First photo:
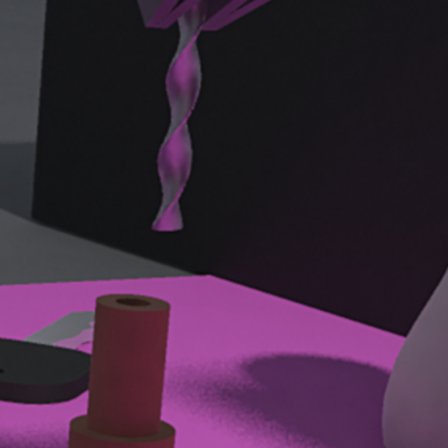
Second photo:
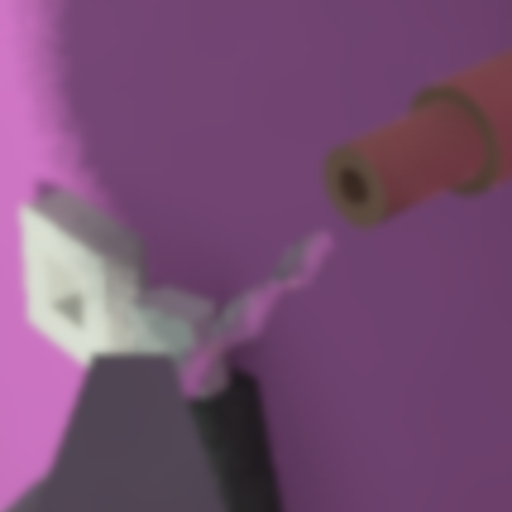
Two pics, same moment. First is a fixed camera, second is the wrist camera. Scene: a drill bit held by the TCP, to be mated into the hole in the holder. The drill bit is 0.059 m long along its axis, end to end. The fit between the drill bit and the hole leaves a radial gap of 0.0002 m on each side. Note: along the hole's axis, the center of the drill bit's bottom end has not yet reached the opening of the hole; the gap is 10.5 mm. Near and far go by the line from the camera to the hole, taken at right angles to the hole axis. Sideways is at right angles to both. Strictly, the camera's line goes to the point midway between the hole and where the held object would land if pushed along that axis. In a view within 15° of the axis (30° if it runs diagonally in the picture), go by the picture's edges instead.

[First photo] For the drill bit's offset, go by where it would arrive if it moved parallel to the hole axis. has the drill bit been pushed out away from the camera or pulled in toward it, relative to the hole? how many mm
pulled in toward the camera, 5 mm
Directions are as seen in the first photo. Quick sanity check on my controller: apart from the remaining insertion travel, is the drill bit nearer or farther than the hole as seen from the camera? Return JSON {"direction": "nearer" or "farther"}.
{"direction": "nearer"}
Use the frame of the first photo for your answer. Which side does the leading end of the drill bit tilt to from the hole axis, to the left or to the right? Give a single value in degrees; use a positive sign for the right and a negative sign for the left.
-1
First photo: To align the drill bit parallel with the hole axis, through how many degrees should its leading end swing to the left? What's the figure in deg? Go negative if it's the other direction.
-1
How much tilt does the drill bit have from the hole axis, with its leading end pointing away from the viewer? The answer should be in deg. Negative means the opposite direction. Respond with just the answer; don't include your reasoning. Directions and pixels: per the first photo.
13
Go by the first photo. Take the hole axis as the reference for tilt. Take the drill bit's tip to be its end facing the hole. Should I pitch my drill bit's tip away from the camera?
No.
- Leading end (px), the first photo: [167, 227]
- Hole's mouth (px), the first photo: [133, 302]
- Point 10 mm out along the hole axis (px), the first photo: [140, 221]
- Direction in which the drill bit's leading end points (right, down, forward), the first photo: [-0.16, 0.88, 0.45]
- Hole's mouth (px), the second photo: [353, 187]
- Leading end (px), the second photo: [324, 246]
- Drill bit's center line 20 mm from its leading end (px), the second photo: [202, 359]
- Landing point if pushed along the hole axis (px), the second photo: [396, 210]
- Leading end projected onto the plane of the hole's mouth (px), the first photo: [159, 314]
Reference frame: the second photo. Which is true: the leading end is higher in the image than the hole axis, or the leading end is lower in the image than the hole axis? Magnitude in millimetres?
Lower, 4 mm
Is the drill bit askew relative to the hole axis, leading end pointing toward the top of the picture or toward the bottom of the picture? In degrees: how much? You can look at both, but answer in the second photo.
Up, 12°
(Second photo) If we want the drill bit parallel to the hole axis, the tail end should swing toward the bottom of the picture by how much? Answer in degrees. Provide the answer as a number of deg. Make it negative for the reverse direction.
-12
